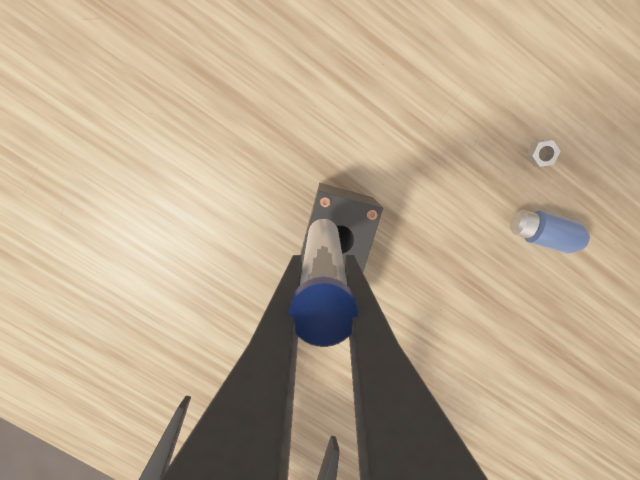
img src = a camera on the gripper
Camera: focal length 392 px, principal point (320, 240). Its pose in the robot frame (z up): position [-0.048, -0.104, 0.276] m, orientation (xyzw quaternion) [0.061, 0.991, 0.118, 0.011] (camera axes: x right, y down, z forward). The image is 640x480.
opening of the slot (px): (339, 239)
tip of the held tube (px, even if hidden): (323, 233)
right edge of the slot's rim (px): (354, 239)
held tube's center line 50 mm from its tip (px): (323, 259)
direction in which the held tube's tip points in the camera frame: [0.01, -0.24, 0.97]
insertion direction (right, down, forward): [0.01, -0.24, 0.97]
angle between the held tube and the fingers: 15.9°
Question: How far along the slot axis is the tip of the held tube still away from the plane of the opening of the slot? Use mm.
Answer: Unclear when looking along the axis: about 5 to 29 mm. A side view would settle it.
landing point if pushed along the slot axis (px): (323, 225)
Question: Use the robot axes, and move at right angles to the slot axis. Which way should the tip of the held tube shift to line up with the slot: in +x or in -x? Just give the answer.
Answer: -x
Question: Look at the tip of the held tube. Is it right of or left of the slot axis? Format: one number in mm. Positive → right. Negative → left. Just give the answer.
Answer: -9.6
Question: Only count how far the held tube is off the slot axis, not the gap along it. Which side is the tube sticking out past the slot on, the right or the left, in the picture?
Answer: left
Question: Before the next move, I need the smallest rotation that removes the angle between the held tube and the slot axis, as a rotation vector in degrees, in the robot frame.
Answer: [0, 0, 0]
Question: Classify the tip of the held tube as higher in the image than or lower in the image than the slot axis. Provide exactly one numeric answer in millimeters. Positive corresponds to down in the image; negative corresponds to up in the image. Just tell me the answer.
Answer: -8.6
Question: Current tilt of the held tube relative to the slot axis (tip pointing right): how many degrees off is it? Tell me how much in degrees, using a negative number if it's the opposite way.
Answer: 0.0
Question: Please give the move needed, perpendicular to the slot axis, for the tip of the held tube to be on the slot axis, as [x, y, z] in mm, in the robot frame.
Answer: [-8.4, 9.7, 0.0]
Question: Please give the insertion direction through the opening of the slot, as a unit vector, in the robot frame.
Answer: [0.00, 0.00, -1.00]
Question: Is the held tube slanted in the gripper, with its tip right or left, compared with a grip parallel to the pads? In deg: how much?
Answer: 0.0°
